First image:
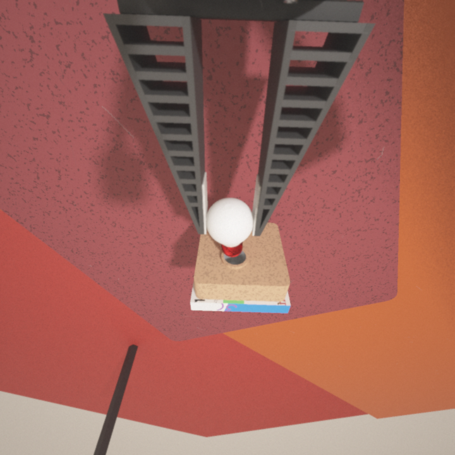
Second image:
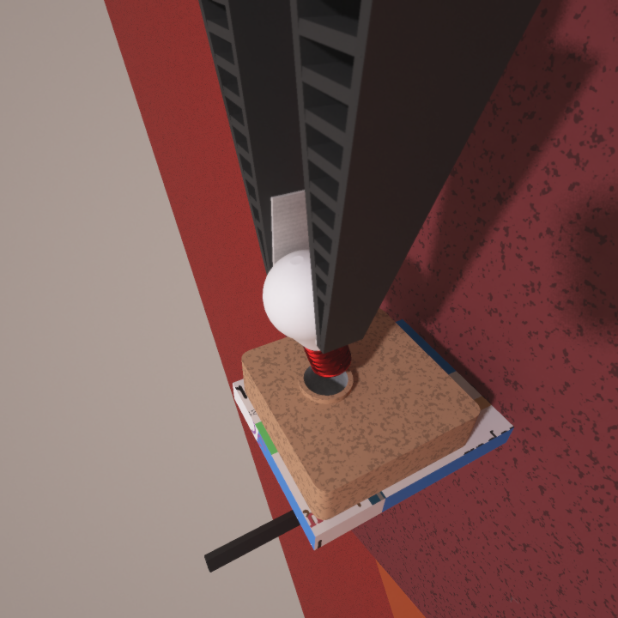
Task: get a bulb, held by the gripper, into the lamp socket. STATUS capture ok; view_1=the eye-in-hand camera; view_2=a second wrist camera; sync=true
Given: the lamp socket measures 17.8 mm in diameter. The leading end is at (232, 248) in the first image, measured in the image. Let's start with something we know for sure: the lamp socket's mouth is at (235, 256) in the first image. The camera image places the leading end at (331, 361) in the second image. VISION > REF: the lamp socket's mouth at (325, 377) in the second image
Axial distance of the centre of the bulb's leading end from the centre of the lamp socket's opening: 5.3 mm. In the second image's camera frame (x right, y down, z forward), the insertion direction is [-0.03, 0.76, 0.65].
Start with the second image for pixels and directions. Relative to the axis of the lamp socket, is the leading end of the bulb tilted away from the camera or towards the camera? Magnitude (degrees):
Away, 5 deg
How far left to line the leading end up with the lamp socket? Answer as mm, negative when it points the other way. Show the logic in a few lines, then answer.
Leading end at (331, 361), lamp socket at (325, 377)
Gap along the axis ≈ 5.3 mm
Pushed straight in, it lands at (330, 370)
Its miss has a component of 4.3 px right
Scale that way ≈ 2.49 px/mm
Offset = 4.3 / 2.49 = 1.7 mm
So: 1.7
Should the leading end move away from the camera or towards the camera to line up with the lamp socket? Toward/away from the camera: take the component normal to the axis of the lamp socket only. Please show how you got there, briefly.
The second image: leading end at (331, 361), lamp socket at (325, 377)
The first image: leading end at (232, 248), lamp socket at (235, 256)
Let g be the gap along the axis, d the offset away from the second image's camera, and s the offset to the right in the second image
s ≈ 1.7 mm
In the second image it looks 6.6 mm out along the axis: 0.66 g + 0.75 d - 0.01 s = 6.6
In the first image it looks -2.6 mm across the axis (right is positive): -0.86 d + 0.51 s = -2.6
Solving: g = 5.4 mm, d = 4.0 mm
So: Towards
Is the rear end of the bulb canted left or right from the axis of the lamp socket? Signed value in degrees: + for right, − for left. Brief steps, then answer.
Leading end at (331, 361)
50 mm back along its center line: (298, 265)
If it were straight, that would be at (340, 256)
The difference has a component of 41.1 px left
At about 3.06 px/mm, that's 41.1 / 3.06 = 13.4 mm
Its rear end leans asin(13.4 / 50) = 16° that way, so its leading end points right
So: -16
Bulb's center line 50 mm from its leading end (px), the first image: (228, 208)
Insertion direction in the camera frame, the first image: [-0.03, 0.76, 0.65]
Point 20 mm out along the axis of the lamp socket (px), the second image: (328, 342)
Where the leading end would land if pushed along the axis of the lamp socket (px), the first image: (232, 252)
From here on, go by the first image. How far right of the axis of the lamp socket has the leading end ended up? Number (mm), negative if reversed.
-2.6
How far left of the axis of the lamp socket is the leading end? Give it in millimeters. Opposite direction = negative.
2.6
